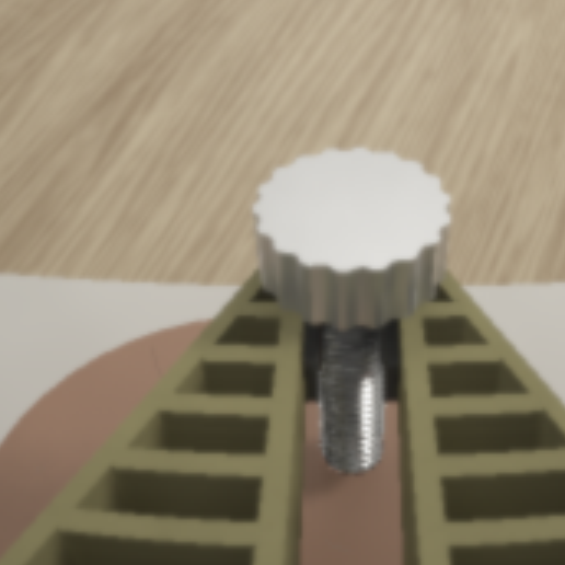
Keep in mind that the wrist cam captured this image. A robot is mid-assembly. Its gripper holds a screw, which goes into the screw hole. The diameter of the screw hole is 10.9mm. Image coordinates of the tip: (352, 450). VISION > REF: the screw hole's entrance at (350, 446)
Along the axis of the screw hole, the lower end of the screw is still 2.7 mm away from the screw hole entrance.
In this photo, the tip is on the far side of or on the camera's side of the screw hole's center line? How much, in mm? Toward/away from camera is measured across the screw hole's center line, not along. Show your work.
Tip at (352, 450), screw hole at (350, 446)
Gap along the axis ≈ 2.7 mm
Pushed straight in, it lands at (351, 457)
Its miss has a component of 10.5 px towards the camera
Scale that way ≈ 5.43 px/mm
Offset = 10.5 / 5.43 = 1.9 mm
Answer: 1.9 mm to the camera's side
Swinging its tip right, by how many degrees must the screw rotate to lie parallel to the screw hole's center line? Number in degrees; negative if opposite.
-4
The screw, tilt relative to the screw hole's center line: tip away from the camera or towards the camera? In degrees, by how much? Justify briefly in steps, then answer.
If it were straight, the screw would be seen about 24° from end-on
It's seen about 35° from end-on
Its tail end leans 35 - 24 = 11° away from the camera, so its tip points towards the camera
Answer: 11 degrees towards
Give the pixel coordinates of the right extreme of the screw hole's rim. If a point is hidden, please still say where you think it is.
(383, 449)
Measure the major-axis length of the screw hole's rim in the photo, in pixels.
67
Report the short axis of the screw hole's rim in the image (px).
58
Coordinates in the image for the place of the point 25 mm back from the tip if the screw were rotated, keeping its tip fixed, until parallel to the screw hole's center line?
(360, 379)
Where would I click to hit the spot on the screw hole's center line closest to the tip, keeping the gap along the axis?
(351, 439)
